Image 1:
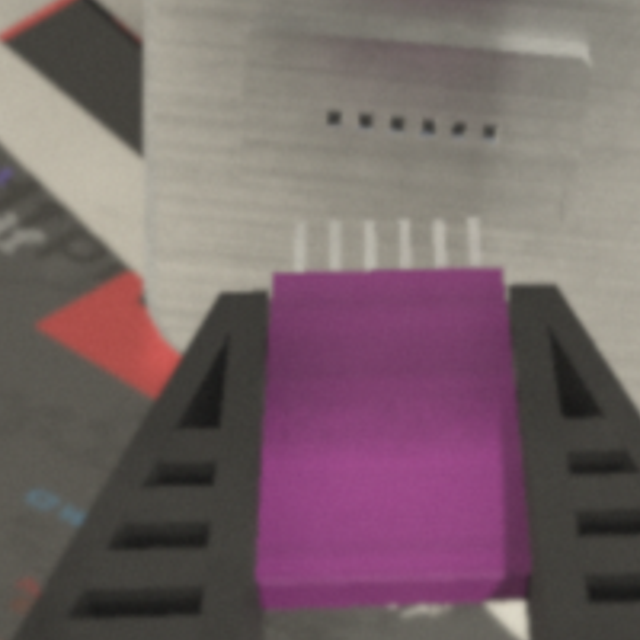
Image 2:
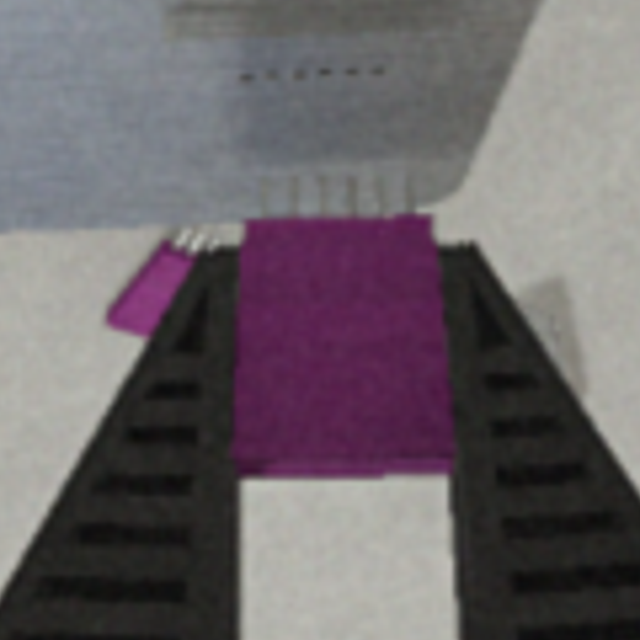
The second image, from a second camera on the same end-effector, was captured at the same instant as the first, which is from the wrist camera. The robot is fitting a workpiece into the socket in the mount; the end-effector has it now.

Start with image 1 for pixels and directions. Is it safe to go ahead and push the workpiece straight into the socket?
No. Tilt the workpiece's back end 6° left and 18° toward the camera, pivoting on its leading end. Twist it 4° clockwise, as seen from its back end. Move the workpiece 1 mm right and 2 mm toward the camera. Then guide it straight in.
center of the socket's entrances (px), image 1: [412, 126]
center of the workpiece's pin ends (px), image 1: [387, 223]
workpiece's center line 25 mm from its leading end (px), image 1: [393, 530]
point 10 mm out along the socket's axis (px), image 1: [405, 186]
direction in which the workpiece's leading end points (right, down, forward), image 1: [-0.03, -0.68, 0.73]
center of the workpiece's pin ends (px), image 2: [337, 178]
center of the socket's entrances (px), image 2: [312, 74]
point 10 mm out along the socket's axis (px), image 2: [321, 170]
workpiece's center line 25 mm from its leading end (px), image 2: [343, 422]
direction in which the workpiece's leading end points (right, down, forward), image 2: [-0.03, -0.68, 0.73]
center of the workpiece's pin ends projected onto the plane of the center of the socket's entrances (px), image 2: [325, 63]
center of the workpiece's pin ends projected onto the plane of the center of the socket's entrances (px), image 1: [396, 148]

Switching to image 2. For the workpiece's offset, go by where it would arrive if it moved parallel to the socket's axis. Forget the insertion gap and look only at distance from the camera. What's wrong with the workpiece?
Too close to the camera.

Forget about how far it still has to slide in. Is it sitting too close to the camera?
Yes

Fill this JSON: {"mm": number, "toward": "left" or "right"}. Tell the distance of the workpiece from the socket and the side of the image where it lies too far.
{"mm": 1, "toward": "right"}

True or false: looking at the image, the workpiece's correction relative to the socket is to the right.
False
